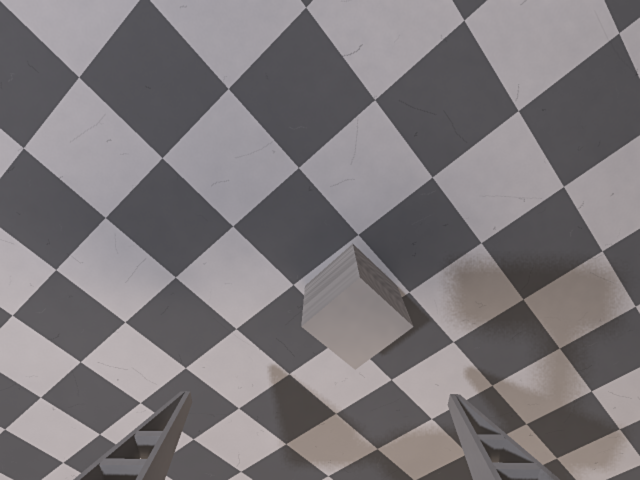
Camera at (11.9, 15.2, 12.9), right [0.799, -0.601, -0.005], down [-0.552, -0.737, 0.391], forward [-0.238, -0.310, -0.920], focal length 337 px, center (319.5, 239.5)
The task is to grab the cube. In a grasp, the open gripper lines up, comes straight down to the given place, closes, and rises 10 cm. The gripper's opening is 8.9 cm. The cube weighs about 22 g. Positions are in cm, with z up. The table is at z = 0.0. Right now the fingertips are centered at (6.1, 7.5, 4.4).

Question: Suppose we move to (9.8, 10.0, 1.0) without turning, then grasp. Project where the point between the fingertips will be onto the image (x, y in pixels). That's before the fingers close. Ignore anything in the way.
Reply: (359, 248)

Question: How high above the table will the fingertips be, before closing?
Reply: 1.0 cm

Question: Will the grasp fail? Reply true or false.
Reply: true
